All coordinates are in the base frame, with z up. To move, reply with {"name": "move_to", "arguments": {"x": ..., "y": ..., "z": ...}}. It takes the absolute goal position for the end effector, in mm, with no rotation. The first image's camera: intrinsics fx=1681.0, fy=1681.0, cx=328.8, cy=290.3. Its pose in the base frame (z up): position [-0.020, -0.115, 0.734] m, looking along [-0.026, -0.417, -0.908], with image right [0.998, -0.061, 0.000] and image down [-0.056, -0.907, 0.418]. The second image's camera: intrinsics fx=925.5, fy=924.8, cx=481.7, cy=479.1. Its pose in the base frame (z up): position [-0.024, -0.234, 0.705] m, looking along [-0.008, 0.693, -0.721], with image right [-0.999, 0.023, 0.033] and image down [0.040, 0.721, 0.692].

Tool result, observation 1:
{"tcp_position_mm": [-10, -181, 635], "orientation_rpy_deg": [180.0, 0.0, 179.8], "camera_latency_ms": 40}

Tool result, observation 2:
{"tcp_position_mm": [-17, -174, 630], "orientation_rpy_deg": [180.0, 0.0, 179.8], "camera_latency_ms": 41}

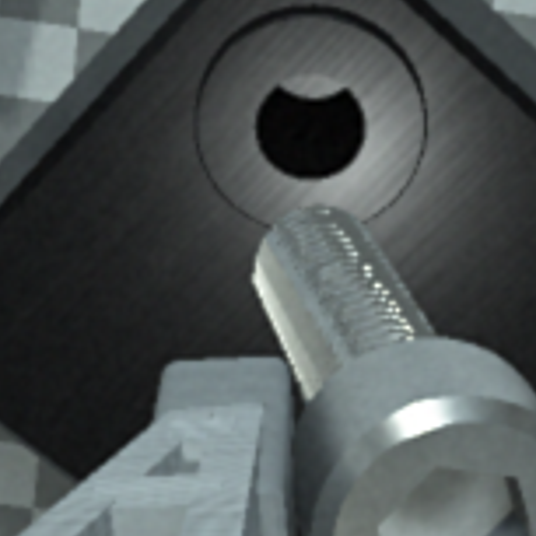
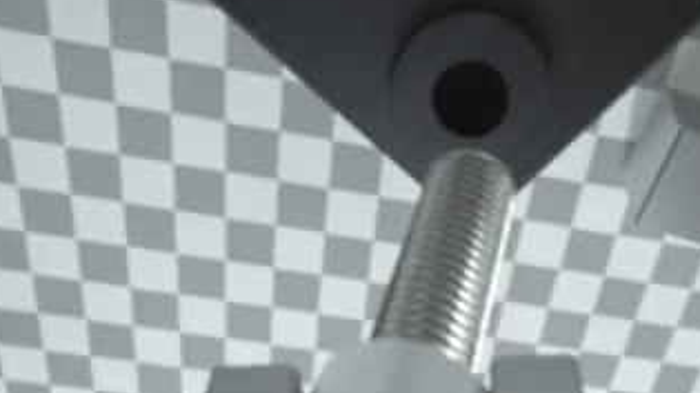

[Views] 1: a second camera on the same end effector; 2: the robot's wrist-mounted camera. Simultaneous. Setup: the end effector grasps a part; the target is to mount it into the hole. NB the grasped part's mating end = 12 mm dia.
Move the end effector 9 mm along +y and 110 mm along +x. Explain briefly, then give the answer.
Now at [-17, -174, 630]
Move by [110, 9, 0]
x: -17 + 110 = 93
y: -174 + 9 = -165
z: 630 + 0 = 630
Answer: {"name": "move_to", "arguments": {"x": 93, "y": -165, "z": 630}}
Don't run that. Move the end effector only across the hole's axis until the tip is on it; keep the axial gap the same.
{"name": "move_to", "arguments": {"x": -18, "y": -172, "z": 630}}
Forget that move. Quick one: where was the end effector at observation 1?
[-10, -181, 635]
